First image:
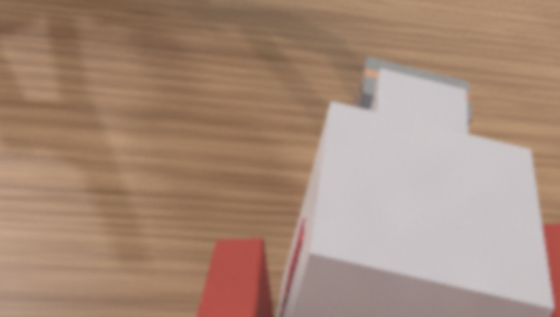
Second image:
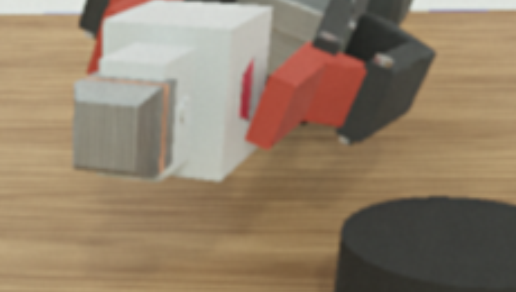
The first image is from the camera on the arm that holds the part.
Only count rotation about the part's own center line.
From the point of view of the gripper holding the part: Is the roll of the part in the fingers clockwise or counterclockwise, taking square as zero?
Clockwise
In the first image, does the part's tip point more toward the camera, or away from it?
Away
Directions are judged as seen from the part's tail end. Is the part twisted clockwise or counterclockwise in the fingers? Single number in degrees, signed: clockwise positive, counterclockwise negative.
17
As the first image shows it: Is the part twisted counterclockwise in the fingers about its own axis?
No
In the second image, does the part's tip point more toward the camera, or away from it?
Toward
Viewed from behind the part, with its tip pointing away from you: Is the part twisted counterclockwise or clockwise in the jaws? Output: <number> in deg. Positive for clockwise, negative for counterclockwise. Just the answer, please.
17
